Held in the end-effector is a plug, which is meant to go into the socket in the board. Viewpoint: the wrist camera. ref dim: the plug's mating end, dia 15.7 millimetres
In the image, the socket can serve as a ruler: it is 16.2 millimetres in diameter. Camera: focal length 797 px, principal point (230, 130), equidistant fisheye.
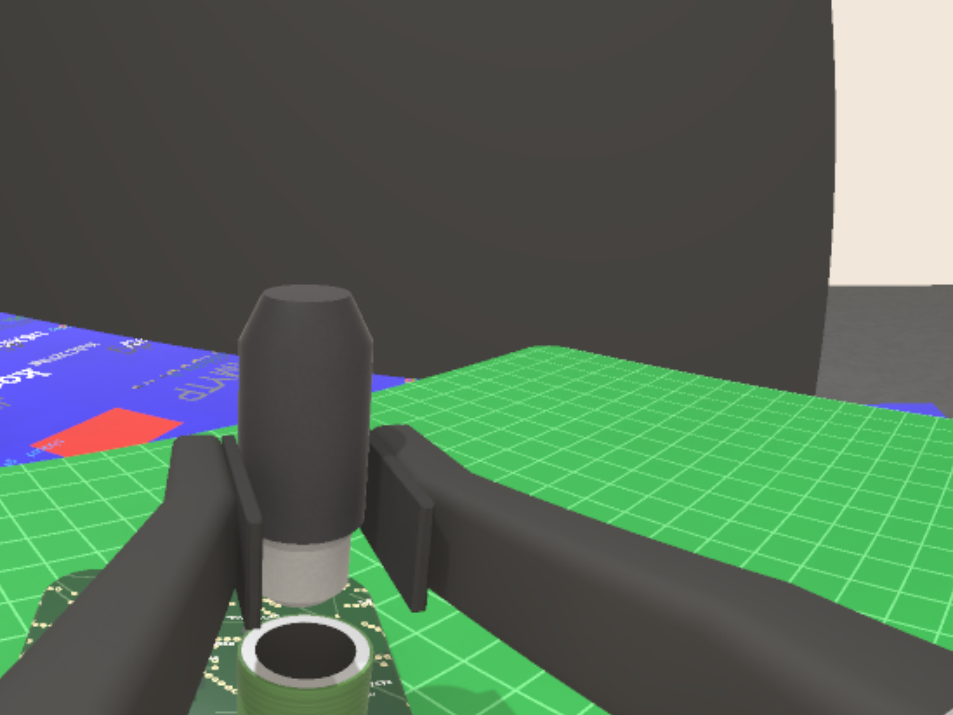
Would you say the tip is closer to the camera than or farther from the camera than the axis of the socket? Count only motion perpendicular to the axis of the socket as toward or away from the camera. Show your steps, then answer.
Tip at (297, 589), socket at (305, 649)
Gap along the axis ≈ 10.3 mm
Pushed straight in, it lands at (295, 638)
Its miss has a component of 10.5 px farther from the camera
Scale that way ≈ 3.47 px/mm
Offset = 10.5 / 3.47 = 3.0 mm
Final answer: farther
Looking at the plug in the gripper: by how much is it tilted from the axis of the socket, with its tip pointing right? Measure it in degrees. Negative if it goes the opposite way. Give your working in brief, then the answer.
Tip at (297, 589)
30 mm back along its center line: (304, 419)
If it were straight, that would be at (304, 419)
The difference has a component of 0.0 px left
At about 6.82 px/mm, that's 0.0 / 6.82 = 0.0 mm
Its top leans asin(0.0 / 30) = 0° that way
Final answer: 0
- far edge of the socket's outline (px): (306, 622)
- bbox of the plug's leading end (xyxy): [263, 571, 332, 607]
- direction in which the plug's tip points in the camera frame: [-0.01, 1.00, 0.00]
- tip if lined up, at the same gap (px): (308, 599)
